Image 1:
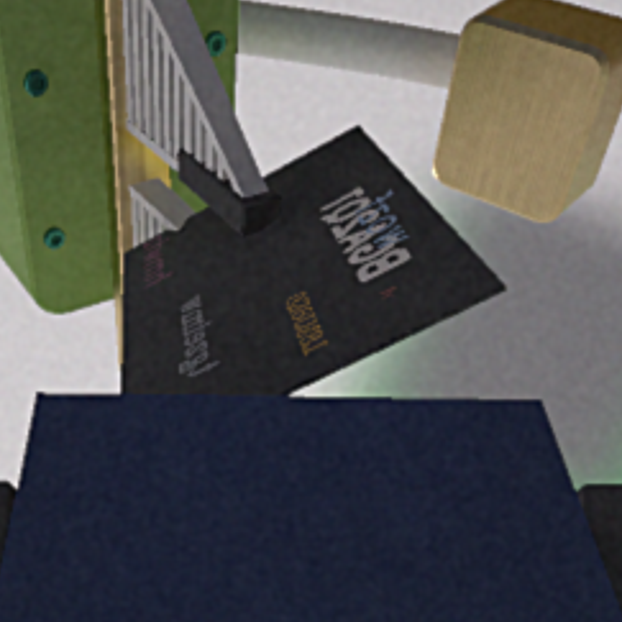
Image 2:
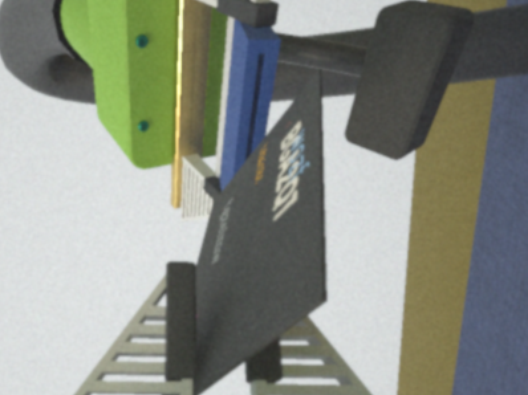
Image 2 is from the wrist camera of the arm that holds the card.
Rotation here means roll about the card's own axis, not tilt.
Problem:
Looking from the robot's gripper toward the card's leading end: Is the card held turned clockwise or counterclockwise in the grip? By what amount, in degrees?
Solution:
27 deg clockwise
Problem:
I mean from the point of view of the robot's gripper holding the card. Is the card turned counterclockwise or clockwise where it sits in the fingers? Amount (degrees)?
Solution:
27 deg clockwise
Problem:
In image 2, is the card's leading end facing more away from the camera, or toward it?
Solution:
Away
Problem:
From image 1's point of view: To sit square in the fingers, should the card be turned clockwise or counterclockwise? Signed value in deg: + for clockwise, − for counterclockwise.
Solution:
27
